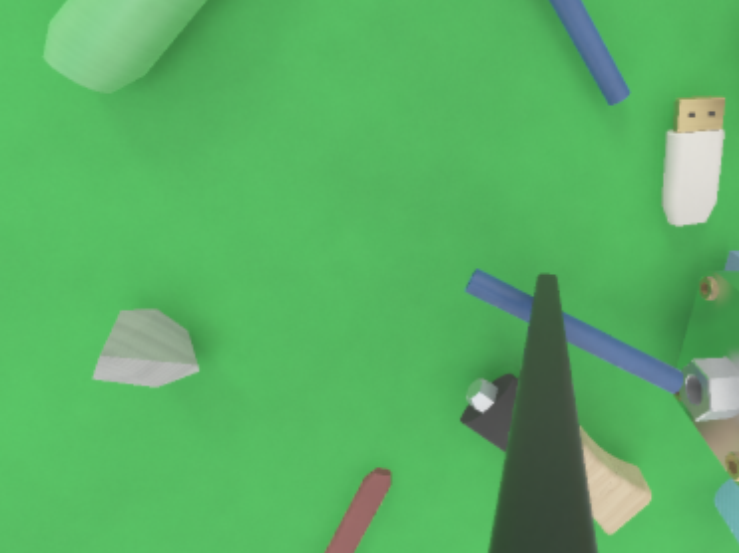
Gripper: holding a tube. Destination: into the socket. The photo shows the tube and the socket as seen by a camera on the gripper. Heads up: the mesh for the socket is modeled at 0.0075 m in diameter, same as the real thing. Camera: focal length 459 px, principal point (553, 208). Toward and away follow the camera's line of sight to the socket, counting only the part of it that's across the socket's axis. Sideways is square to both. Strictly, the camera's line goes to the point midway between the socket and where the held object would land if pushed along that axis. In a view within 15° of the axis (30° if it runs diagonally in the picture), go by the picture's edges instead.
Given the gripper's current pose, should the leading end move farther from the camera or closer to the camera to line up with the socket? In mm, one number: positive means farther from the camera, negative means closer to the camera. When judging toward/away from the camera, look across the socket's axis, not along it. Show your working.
Leading end at (675, 381), socket at (693, 390)
Gap along the axis ≈ 3.3 mm
Pushed straight in, it lands at (686, 381)
Its miss has a component of 5.8 px farther from the camera
Scale that way ≈ 2.02 px/mm
Offset = 5.8 / 2.02 = 2.9 mm
Answer: -2.9
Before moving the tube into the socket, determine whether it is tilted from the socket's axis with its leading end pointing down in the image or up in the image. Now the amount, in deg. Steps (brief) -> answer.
Leading end at (675, 381)
50 mm back along its center line: (516, 302)
If it were straight, that would be at (496, 395)
The difference has a component of 89.7 px up in the image
At about 4.13 px/mm, that's 89.7 / 4.13 = 21.7 mm
Its rear end leans asin(21.7 / 50) = 26° that way, so its leading end points down in the image
Answer: down, 26 degrees
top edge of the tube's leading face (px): (678, 370)
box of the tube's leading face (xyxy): [668, 370, 683, 393]
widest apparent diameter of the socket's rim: 30 px
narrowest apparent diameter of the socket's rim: 15 px
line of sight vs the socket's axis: 57 degrees
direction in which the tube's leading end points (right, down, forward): [0.86, 0.47, 0.17]
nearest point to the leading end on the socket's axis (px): (682, 390)
